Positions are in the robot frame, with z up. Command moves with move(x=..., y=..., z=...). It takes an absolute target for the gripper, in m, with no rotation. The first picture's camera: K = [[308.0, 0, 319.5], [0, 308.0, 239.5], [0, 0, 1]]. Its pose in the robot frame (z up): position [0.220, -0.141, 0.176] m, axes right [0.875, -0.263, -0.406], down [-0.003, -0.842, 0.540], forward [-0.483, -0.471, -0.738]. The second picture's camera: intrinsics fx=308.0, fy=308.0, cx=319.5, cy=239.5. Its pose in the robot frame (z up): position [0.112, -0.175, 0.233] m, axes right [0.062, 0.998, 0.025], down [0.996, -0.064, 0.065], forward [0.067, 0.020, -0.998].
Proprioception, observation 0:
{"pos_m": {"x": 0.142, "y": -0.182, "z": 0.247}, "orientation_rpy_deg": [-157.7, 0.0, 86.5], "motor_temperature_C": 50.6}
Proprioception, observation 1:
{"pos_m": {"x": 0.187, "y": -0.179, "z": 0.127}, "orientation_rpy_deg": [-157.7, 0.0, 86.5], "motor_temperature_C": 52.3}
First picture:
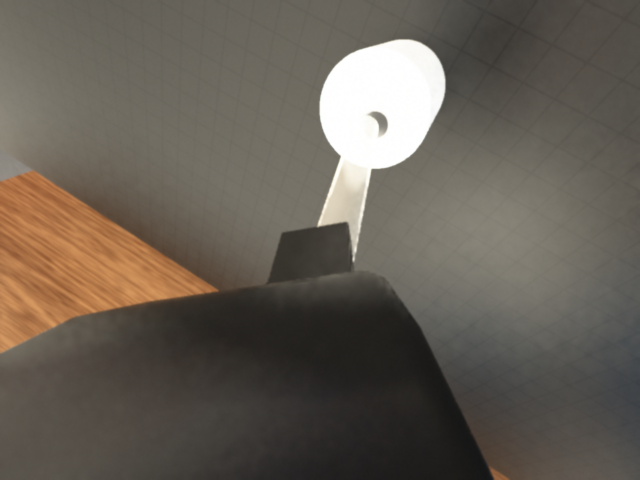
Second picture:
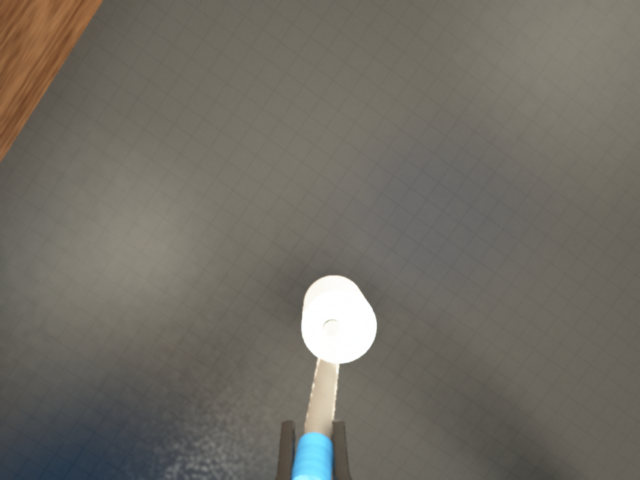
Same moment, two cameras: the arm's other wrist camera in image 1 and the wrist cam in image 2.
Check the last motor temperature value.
52.3 C
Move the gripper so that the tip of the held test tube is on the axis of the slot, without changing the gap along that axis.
move(x=0.189, y=-0.180, z=0.127)
